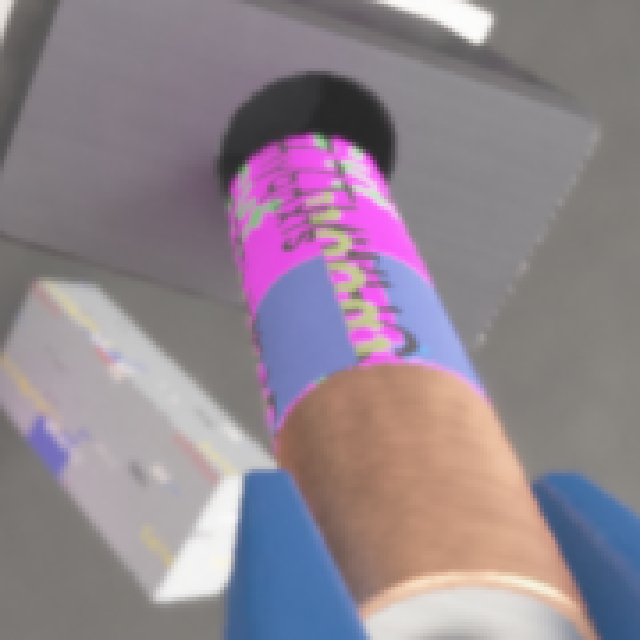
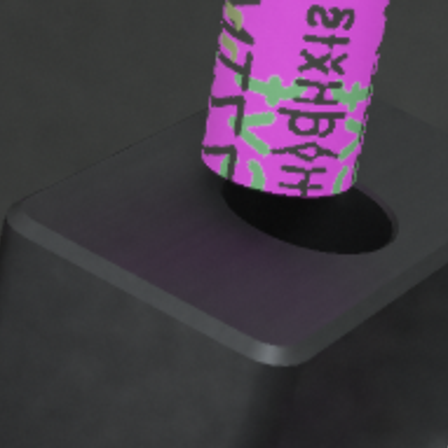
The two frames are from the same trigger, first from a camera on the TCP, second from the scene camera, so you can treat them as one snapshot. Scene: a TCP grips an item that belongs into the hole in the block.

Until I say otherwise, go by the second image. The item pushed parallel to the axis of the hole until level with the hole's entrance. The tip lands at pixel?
[272, 190]
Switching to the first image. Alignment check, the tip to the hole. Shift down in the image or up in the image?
up
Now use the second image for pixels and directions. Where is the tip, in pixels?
[278, 169]
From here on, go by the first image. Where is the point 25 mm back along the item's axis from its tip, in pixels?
[344, 325]
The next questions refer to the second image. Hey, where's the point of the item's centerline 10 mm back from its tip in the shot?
[292, 88]
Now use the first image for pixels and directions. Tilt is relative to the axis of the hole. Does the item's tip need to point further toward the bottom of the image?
Yes
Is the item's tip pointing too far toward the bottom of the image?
No
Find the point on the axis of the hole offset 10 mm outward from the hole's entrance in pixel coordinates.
[330, 190]
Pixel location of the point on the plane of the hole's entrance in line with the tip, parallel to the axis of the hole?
[297, 195]
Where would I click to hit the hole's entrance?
[305, 159]
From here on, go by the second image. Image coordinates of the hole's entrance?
[309, 204]
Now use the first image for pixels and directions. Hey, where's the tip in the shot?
[304, 204]
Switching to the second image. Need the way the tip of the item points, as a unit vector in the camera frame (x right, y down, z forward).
[-0.17, 0.86, 0.48]
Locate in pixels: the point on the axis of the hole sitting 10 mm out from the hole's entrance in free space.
[331, 130]
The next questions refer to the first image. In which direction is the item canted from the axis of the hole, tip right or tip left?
right
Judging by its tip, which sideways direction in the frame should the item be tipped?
Left
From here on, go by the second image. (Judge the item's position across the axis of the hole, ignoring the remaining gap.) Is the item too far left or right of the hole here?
left
